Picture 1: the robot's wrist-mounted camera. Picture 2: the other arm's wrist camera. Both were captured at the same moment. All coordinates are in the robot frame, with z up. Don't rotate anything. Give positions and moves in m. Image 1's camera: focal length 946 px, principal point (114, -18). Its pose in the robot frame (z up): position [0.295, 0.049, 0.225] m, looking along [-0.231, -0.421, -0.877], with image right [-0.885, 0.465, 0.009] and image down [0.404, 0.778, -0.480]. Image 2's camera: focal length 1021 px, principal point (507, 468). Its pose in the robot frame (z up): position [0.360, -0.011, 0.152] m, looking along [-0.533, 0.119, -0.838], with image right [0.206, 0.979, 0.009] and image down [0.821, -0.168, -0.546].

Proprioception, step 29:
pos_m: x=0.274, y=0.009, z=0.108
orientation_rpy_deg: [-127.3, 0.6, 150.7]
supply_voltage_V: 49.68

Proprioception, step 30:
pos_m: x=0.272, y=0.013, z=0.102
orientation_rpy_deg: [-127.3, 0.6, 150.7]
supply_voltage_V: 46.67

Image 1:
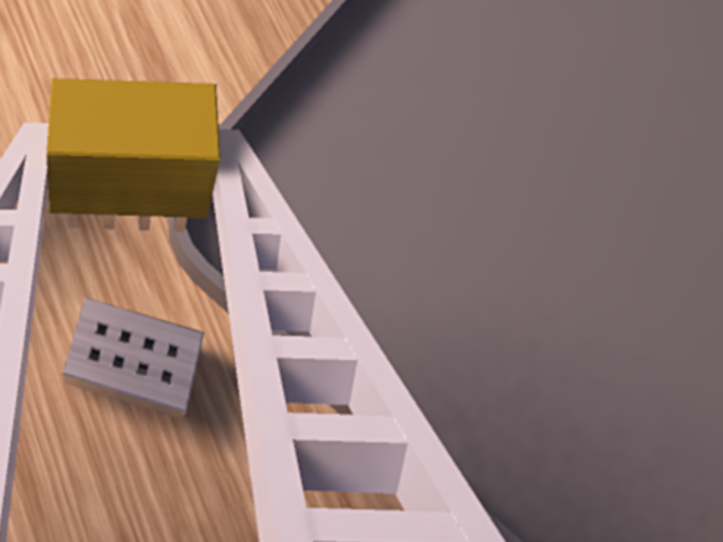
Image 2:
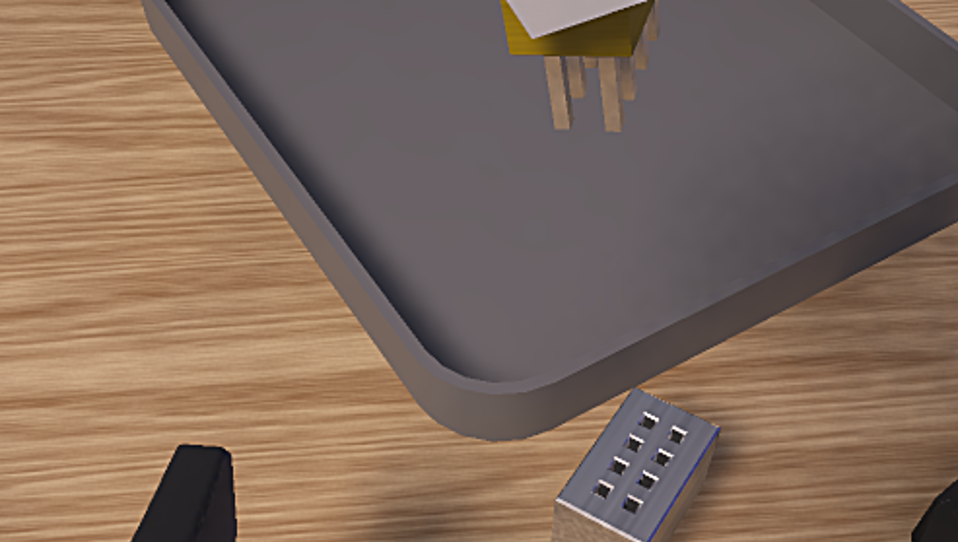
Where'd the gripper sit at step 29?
x=0.274, y=0.009, z=0.108
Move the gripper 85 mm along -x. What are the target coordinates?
x=0.187, y=0.013, z=0.102
